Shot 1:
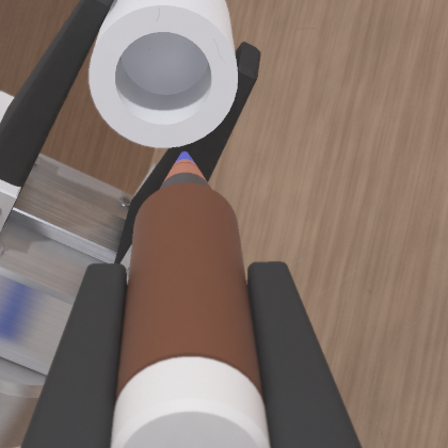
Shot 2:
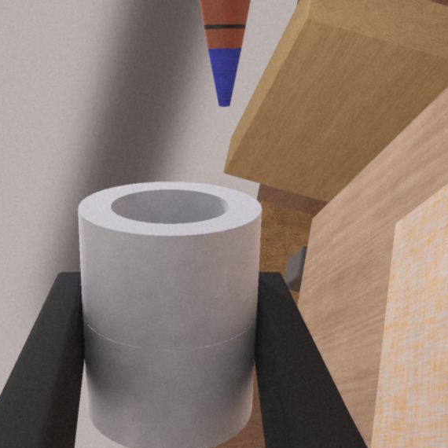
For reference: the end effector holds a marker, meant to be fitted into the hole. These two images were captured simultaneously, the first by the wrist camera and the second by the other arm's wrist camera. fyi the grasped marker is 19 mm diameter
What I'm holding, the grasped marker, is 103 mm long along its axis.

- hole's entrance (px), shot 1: [163, 79]
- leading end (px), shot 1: [184, 155]
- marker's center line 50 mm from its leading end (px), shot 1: [186, 260]
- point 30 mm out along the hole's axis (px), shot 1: [159, 128]
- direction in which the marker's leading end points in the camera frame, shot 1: [0.01, -0.42, 0.91]
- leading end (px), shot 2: [224, 106]
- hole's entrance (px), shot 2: [169, 205]
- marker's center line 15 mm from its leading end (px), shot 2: [224, 14]
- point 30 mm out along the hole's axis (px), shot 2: [170, 43]
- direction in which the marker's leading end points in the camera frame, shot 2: [0.02, 0.96, 0.27]
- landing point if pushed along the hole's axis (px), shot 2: [221, 216]
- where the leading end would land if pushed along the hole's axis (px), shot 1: [184, 121]

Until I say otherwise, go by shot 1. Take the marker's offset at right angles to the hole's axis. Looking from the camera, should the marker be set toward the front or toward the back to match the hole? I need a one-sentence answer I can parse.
It should be set toward the front.

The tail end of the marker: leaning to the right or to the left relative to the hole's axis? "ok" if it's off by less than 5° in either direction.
ok

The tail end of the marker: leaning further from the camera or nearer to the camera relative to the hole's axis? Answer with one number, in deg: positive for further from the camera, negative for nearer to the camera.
-3
